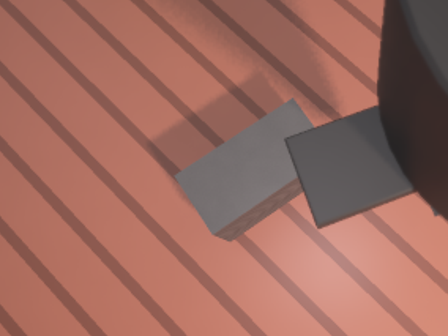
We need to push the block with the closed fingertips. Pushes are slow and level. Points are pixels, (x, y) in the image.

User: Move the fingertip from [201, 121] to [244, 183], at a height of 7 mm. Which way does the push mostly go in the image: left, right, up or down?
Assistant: down

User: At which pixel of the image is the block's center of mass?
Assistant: [260, 172]

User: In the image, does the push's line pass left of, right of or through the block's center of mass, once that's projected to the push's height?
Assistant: Left of it

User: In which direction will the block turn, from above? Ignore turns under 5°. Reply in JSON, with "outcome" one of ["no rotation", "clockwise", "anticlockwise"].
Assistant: {"outcome": "anticlockwise"}
